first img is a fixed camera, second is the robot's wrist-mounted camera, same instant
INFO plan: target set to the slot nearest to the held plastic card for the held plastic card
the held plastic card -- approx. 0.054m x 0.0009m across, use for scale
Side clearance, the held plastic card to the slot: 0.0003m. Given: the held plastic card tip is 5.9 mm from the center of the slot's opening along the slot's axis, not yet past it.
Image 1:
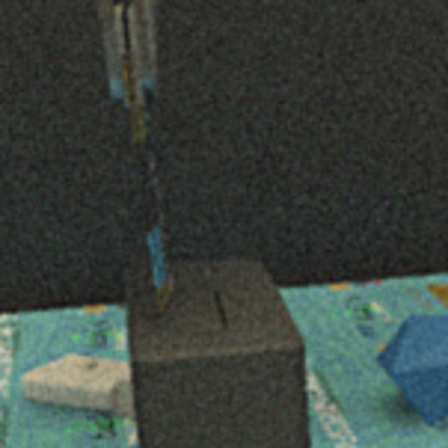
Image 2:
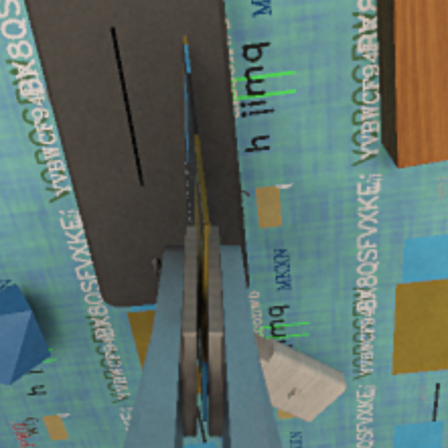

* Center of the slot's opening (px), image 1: (220, 309)
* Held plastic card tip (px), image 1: (167, 296)
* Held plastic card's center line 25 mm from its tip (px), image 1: (157, 228)
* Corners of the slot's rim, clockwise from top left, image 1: (212, 292), (216, 292), (228, 328), (224, 328)
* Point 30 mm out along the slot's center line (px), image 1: (213, 228)
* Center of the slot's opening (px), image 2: (128, 112)
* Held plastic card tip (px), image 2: (185, 120)
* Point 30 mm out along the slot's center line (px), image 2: (117, 155)
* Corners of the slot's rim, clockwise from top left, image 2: (110, 30), (115, 29), (144, 183), (140, 184)
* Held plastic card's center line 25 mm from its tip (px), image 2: (189, 163)
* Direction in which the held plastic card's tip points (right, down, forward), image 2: [-0.07, -0.57, 0.82]
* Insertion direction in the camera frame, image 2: [-0.01, -0.50, 0.86]
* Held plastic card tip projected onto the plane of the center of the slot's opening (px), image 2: (186, 112)
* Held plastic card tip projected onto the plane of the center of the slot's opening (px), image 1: (169, 312)
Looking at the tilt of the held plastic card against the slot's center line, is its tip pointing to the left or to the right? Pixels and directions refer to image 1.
Right
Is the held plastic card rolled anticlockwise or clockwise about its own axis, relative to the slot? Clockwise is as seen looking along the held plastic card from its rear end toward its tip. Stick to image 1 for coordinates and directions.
Clockwise
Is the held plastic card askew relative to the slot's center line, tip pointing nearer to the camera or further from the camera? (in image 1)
Nearer
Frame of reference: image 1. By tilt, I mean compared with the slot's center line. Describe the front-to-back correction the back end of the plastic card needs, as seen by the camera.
Leaning toward the camera
